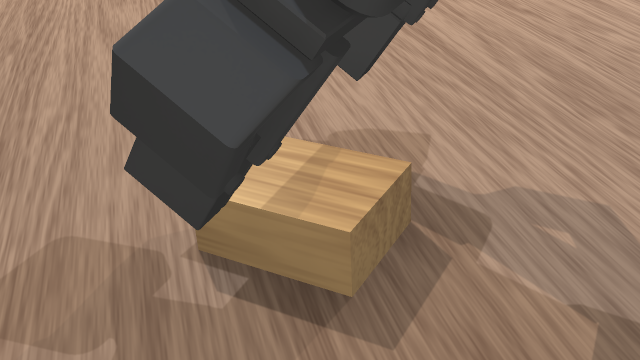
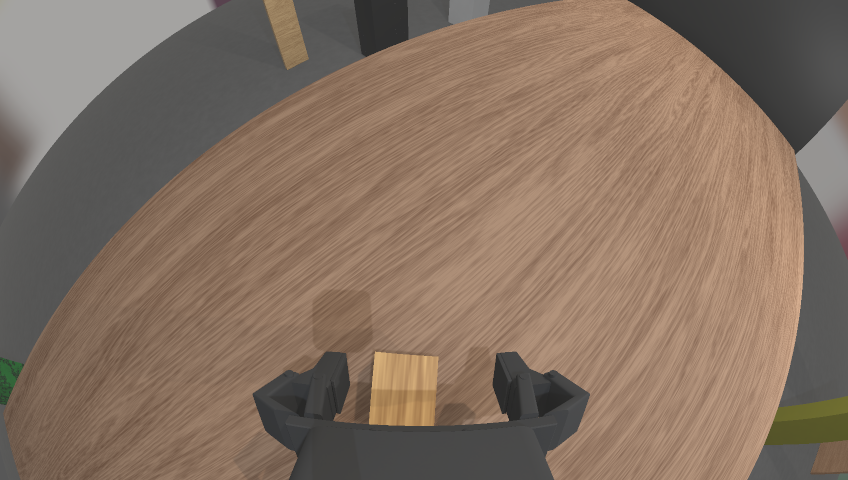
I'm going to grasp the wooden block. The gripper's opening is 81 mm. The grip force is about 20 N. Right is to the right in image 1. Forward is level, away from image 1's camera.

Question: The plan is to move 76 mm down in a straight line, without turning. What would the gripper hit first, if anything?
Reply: The table
